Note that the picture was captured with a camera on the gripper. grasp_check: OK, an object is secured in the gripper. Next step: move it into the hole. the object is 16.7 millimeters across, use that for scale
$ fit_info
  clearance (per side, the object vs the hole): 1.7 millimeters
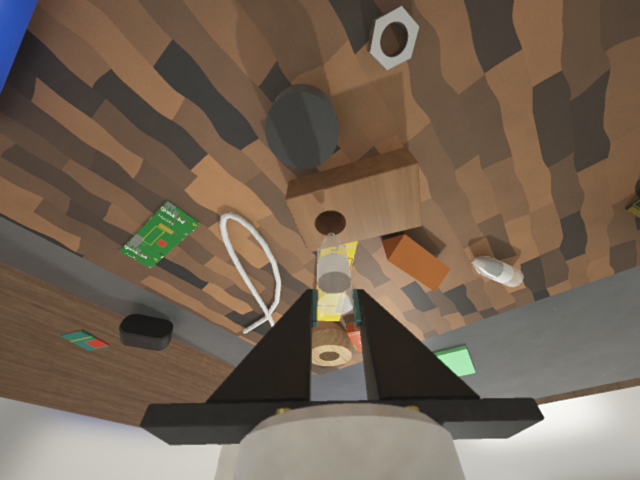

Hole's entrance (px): (330, 223)
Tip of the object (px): (331, 235)
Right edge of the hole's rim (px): (346, 222)
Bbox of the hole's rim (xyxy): [314, 210, 346, 235]
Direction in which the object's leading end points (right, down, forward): [-0.02, -0.65, 0.76]
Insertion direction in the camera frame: [-0.02, -0.65, 0.76]
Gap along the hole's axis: 11 mm
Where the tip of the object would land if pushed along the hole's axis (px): (330, 224)
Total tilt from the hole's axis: 0.2 degrees
